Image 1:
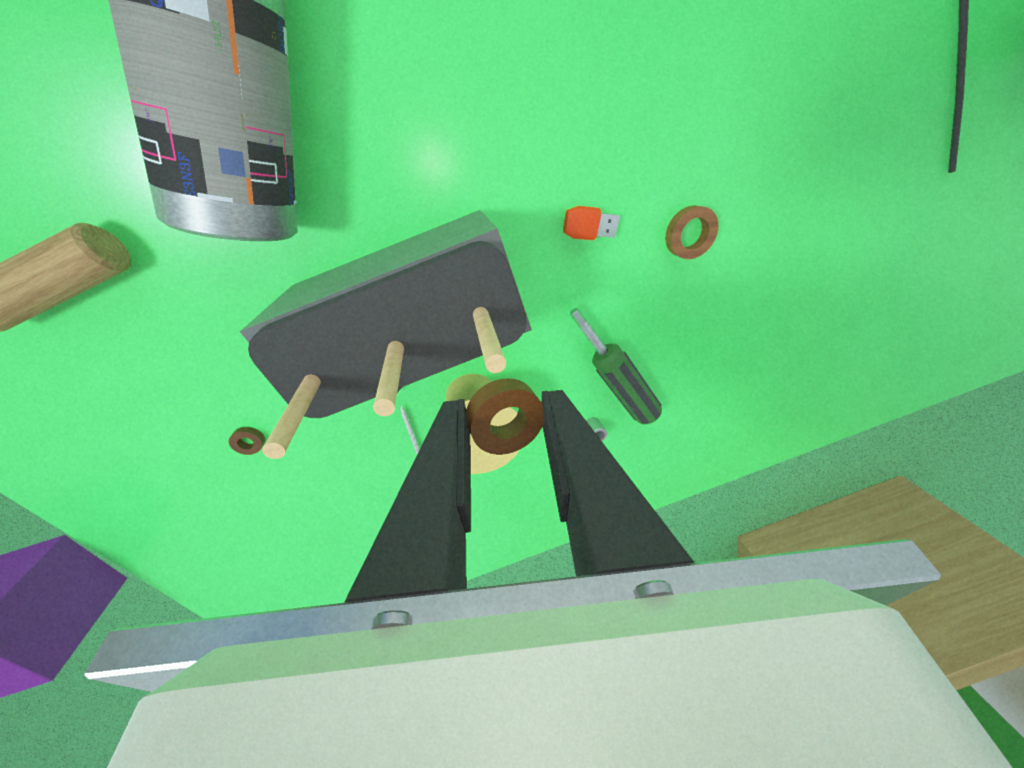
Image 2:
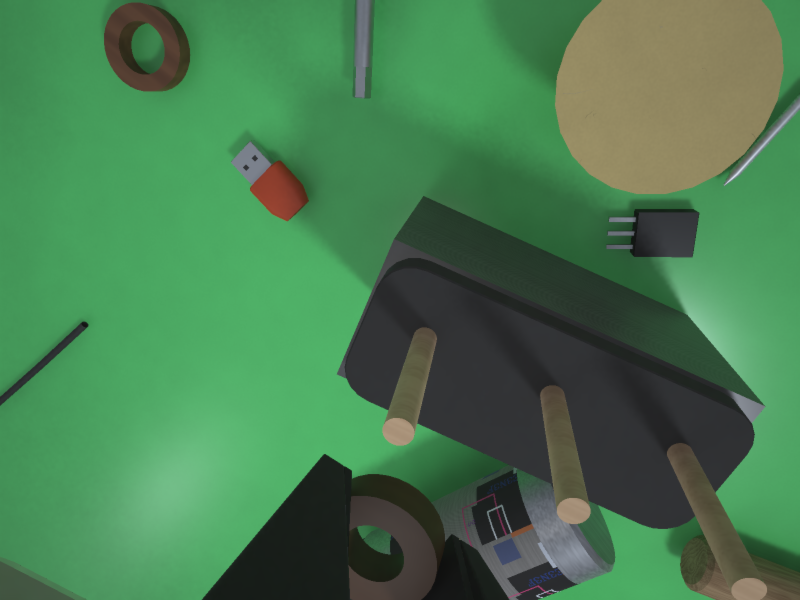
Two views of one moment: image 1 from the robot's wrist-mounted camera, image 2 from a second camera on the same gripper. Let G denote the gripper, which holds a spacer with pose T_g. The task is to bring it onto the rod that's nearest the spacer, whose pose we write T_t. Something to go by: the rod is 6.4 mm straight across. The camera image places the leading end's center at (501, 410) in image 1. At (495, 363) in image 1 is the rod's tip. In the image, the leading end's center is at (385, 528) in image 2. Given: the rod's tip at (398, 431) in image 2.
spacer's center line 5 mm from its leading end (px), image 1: (507, 421)
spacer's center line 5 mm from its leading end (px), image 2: (375, 549)
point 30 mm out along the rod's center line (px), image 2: (365, 548)
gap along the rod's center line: 25 mm
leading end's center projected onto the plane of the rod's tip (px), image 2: (408, 436)
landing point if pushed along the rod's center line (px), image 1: (489, 366)
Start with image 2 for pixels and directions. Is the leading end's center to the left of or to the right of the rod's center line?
right
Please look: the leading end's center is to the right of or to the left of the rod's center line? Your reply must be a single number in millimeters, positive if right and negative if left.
2
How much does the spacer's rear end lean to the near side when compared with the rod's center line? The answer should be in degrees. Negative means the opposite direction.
4.1
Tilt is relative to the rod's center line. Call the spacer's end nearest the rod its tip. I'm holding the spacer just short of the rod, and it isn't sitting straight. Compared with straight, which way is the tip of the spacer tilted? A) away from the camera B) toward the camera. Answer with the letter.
A
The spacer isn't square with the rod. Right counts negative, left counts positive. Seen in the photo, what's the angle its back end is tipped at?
7.9°
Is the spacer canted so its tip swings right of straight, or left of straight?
Right
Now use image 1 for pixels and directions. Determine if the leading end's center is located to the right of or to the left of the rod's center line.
left
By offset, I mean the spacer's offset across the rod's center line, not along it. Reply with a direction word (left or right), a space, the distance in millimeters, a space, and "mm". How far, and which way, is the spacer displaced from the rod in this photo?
left 2 mm
